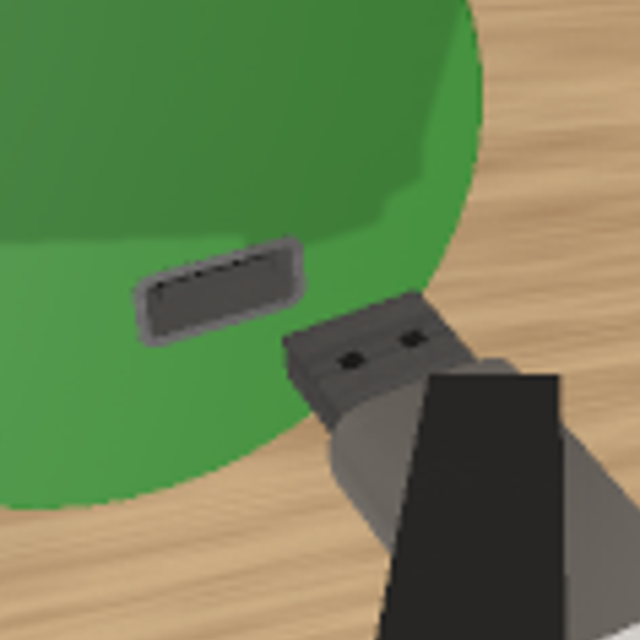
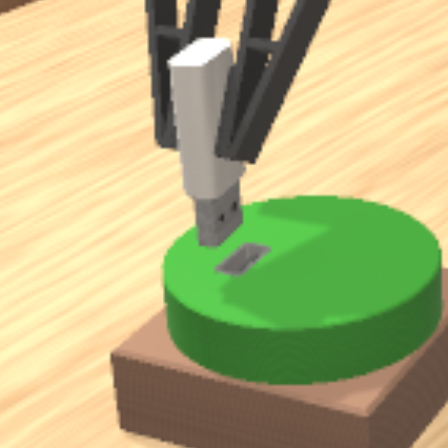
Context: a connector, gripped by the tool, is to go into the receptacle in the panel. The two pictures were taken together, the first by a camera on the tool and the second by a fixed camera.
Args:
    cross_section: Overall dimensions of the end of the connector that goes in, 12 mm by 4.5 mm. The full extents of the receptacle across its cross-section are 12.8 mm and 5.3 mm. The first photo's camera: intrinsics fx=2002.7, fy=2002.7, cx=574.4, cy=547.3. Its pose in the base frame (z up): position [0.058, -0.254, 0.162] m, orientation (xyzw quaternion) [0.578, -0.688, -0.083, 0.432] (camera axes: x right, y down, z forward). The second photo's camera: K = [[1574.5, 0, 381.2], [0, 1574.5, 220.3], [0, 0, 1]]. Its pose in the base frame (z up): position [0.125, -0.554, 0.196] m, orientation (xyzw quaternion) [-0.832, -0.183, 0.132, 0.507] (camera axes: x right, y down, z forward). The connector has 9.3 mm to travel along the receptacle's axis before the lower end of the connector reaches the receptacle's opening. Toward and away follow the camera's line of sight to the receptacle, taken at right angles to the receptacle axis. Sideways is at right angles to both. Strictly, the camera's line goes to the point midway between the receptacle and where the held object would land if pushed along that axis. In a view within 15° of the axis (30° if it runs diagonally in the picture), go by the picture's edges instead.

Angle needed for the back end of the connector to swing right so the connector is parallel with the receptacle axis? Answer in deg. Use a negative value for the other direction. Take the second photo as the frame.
1

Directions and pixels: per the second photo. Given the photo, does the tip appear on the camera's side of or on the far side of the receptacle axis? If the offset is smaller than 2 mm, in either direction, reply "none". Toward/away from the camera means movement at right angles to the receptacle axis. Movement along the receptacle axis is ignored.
Camera's side

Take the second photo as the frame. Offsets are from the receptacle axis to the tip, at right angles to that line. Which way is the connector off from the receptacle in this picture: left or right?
left
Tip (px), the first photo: (351, 331)
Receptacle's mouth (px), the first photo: (221, 291)
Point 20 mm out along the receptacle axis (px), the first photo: (325, 433)
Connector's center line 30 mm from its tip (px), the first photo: (540, 565)
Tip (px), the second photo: (221, 234)
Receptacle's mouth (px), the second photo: (242, 259)
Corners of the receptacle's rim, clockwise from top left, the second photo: (217, 269), (247, 244), (267, 248), (238, 274)
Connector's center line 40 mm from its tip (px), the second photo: (201, 57)
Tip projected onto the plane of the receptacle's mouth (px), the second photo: (225, 273)
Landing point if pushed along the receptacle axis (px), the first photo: (303, 270)

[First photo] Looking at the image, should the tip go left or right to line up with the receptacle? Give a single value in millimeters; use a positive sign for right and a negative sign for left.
-6.4
